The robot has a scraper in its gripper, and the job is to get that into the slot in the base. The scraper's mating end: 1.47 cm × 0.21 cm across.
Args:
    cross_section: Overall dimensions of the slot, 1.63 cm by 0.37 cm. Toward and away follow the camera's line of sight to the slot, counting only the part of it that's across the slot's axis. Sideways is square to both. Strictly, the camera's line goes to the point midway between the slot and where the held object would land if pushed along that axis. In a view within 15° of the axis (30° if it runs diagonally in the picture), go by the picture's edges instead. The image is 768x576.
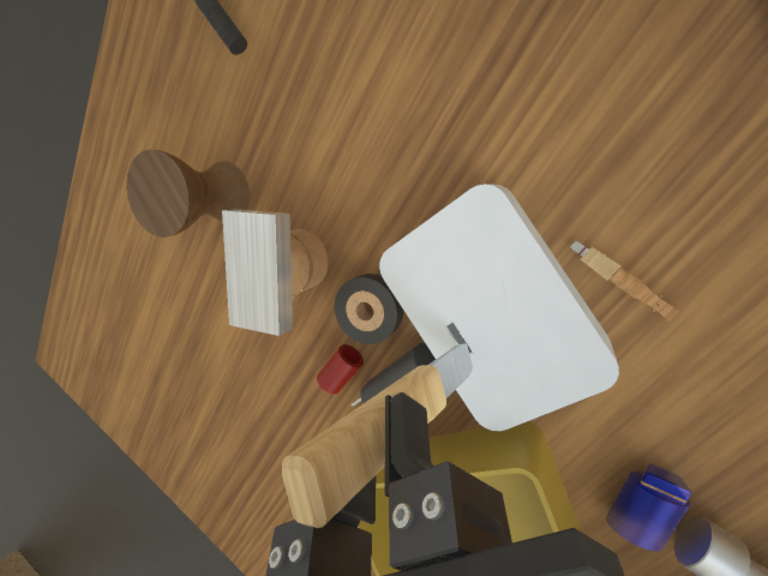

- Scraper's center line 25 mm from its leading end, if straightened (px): (456, 379)
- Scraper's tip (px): (468, 355)
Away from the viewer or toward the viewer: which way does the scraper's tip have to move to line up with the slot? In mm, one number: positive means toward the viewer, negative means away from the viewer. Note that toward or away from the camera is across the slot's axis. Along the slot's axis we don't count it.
+2.3
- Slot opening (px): (458, 339)
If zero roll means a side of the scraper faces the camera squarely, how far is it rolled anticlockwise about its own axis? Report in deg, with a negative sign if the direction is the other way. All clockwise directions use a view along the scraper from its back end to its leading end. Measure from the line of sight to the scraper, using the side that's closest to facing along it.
-29.4
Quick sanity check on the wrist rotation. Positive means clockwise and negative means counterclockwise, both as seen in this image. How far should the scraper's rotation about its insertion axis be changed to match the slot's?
-17.8°
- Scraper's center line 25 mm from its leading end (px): (446, 374)
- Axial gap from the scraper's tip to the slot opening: 4.9 mm
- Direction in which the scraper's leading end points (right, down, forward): [0.53, -0.15, 0.83]
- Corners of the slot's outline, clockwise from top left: (446, 326), (452, 322), (472, 352), (465, 355)
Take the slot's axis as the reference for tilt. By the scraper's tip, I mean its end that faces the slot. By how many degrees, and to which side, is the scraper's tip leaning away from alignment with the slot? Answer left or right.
9.6 degrees, right
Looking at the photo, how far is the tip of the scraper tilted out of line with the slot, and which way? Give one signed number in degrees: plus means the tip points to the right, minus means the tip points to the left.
9.6°
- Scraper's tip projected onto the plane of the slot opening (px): (470, 351)
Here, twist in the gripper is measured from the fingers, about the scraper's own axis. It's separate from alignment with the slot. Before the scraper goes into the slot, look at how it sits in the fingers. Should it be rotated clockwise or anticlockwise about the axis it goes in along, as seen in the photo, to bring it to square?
It should be rotated anticlockwise.
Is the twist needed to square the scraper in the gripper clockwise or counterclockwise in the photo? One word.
counterclockwise
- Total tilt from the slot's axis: 9.7°
